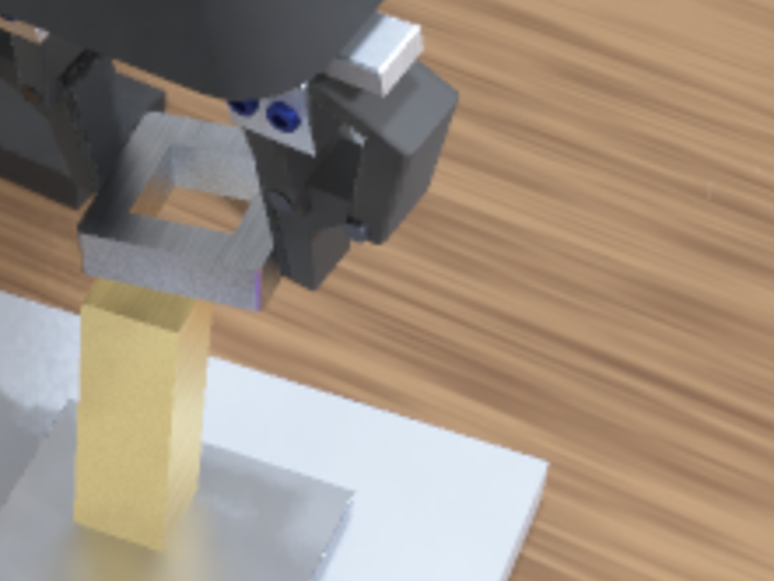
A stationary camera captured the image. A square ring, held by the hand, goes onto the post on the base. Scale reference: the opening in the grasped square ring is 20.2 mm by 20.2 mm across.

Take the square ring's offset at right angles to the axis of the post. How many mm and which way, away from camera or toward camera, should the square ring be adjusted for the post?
5.5 mm away from the camera.
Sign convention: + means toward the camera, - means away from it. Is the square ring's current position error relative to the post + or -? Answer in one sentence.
The error is +.
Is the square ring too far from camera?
No
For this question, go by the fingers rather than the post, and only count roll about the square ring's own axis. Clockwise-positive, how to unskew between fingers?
+15°
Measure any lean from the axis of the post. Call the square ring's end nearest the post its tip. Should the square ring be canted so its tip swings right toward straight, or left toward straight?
Left
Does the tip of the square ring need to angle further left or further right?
Further left
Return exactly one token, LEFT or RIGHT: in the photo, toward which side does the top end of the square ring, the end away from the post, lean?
LEFT
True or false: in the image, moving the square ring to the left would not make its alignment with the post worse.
True
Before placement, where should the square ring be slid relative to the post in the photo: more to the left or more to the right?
It should be slid more to the left.
